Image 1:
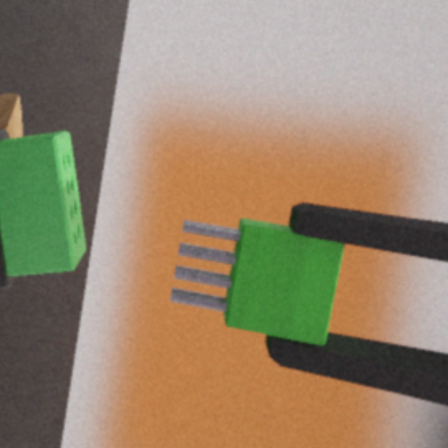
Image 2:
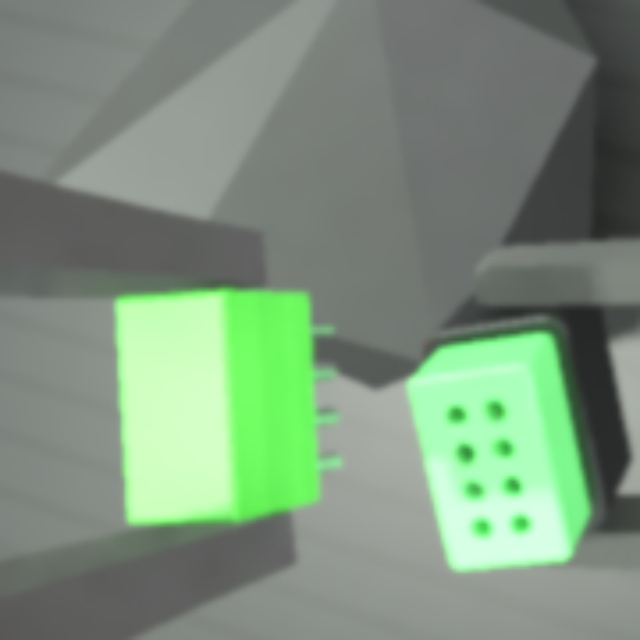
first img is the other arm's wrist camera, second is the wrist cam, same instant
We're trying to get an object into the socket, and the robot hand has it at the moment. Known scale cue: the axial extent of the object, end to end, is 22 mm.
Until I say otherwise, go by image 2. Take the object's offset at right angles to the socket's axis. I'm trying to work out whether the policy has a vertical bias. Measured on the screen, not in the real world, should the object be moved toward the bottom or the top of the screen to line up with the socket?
Bottom
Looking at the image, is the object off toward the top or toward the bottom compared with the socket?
It's off toward the top of the image.
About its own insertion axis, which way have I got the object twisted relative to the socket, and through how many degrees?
Clockwise, through 5 degrees.
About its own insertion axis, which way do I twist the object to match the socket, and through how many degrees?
Counterclockwise, through 5 degrees.
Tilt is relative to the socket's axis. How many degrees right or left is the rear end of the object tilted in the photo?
3° left.
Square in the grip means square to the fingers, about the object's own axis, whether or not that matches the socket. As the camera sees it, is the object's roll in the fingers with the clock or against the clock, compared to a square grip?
with the clock
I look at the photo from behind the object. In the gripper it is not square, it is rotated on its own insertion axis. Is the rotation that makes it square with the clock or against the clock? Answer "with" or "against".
against
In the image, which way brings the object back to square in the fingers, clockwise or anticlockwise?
anticlockwise
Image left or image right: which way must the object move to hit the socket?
Image right
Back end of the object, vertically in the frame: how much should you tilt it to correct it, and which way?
16°, down
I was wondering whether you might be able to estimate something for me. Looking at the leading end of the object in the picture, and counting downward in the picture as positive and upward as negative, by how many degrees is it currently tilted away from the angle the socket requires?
+16°
